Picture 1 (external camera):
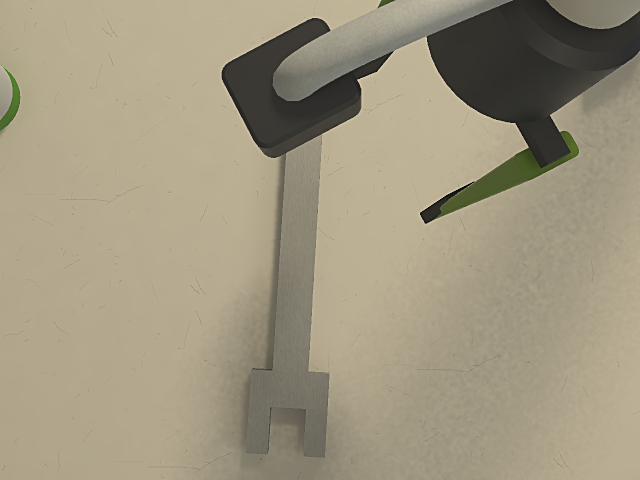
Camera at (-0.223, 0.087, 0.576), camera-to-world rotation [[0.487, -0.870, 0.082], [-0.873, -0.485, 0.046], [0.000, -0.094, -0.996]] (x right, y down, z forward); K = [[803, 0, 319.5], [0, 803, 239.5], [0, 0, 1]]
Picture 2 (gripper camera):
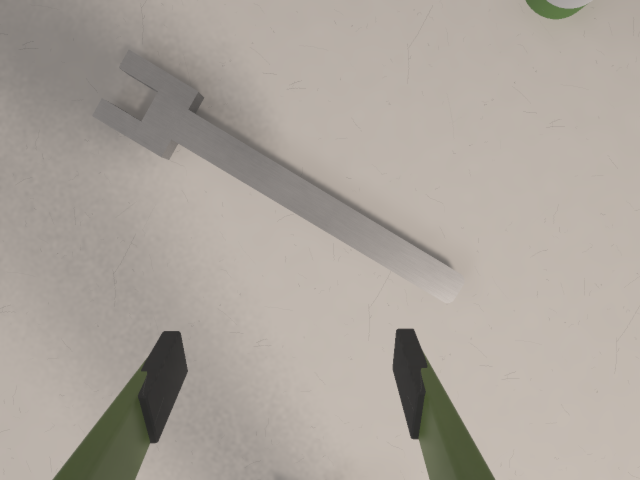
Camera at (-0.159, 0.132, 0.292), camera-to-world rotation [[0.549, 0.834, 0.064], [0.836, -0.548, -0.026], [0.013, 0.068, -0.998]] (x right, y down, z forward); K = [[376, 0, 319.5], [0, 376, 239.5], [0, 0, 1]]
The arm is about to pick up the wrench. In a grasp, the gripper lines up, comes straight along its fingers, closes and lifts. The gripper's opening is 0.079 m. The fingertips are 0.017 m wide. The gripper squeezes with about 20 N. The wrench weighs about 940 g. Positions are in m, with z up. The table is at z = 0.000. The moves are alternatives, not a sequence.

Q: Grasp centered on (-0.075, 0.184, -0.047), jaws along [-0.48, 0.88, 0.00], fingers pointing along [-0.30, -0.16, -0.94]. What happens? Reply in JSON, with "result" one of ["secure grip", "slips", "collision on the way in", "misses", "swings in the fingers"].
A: {"result": "collision on the way in"}

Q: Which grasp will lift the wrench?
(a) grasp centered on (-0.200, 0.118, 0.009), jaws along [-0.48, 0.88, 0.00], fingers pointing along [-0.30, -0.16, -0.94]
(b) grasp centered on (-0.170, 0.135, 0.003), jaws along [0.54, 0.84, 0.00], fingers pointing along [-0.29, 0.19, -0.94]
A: (a)

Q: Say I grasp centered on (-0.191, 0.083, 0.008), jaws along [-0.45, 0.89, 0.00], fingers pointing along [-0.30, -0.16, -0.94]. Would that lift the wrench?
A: No

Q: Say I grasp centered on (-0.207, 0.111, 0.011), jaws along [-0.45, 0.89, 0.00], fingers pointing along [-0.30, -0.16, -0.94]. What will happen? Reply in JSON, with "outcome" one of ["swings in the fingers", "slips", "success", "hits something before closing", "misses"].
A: {"outcome": "success"}

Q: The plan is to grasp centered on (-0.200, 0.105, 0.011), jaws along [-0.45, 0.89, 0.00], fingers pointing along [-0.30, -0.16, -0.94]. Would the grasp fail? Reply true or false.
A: false

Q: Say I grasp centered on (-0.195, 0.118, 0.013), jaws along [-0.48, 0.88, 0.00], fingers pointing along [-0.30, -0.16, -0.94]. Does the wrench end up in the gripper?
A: Yes.

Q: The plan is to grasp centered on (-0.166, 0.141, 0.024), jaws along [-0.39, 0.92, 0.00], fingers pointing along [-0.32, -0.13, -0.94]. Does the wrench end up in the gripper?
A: No

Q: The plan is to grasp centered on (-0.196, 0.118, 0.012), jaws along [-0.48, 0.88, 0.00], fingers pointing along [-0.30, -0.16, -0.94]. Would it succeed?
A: Yes.

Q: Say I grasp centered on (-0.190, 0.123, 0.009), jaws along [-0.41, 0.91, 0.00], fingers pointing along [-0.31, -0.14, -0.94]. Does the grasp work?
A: Yes
